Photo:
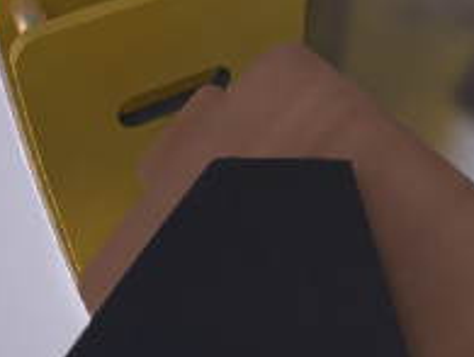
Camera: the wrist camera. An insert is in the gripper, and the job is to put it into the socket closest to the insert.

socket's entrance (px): [176, 96]
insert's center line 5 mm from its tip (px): [191, 149]
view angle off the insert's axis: 45°
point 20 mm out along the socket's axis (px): [236, 175]
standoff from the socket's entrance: 7.3 mm
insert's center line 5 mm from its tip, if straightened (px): [191, 150]
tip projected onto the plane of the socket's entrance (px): [157, 103]
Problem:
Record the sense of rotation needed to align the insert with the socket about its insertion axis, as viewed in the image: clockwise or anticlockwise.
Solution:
clockwise
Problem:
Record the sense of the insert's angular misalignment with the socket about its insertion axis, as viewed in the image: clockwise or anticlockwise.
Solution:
anticlockwise
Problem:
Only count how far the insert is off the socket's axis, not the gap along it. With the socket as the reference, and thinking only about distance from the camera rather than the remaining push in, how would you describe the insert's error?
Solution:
Closer to the camera than the target
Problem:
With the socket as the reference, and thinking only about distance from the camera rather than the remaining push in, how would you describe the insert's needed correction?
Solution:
Further from the camera
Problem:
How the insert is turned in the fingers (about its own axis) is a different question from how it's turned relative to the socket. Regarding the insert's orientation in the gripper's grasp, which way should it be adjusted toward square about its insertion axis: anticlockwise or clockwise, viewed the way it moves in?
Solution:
Clockwise
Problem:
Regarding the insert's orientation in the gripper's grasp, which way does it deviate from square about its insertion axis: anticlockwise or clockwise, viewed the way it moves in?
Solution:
Anticlockwise
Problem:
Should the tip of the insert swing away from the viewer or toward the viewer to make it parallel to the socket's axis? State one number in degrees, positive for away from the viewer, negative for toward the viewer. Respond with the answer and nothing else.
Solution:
-2
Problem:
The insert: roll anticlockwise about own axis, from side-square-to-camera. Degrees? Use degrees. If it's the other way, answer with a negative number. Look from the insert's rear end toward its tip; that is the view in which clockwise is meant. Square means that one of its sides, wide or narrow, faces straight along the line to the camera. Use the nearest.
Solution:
14
